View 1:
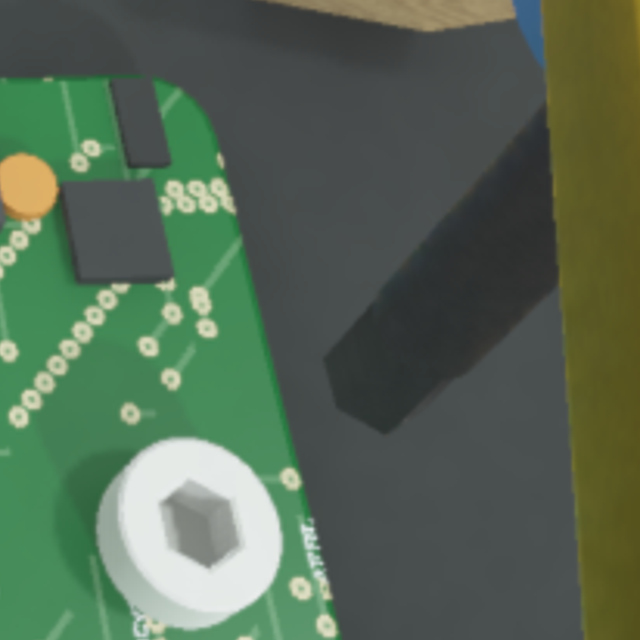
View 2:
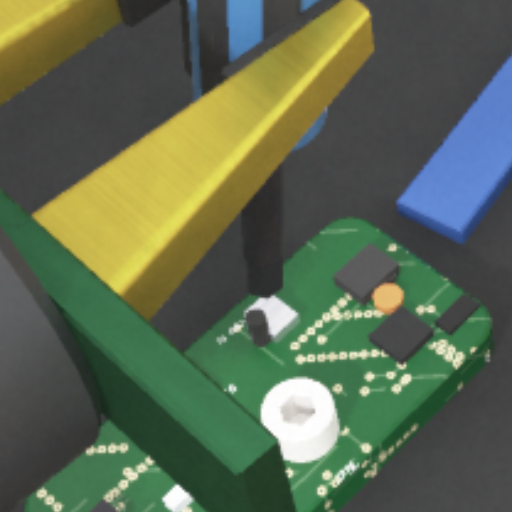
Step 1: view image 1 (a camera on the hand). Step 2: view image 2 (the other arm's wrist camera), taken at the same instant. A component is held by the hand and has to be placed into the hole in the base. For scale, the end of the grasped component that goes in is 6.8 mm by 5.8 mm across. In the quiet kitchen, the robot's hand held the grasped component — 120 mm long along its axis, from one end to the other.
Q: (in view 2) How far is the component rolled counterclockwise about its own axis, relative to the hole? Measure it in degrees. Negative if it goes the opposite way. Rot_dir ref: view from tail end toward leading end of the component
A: -3
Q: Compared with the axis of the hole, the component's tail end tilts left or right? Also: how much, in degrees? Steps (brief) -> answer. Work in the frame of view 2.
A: Leading end at (263, 284)
50 mm back along its center line: (260, 90)
If it were straight, that would be at (208, 97)
The difference has a component of 52.5 px right
At about 6.94 px/mm, that's 52.5 / 6.94 = 7.6 mm
Its tail end leans asin(7.6 / 50) = 9° that way, so its leading end points left
Answer: right, 9°
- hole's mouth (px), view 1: (199, 522)
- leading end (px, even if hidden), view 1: (369, 387)
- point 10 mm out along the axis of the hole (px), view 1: (230, 497)
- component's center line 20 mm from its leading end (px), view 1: (490, 259)
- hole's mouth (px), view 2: (297, 408)
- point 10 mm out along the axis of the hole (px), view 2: (289, 382)
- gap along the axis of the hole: 43.9 mm
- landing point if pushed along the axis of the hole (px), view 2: (300, 409)
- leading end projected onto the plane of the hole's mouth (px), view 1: (206, 518)
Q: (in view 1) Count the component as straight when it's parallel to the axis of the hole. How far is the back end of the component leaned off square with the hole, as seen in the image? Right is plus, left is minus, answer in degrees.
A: 5°
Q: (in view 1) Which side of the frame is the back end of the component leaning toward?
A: Right
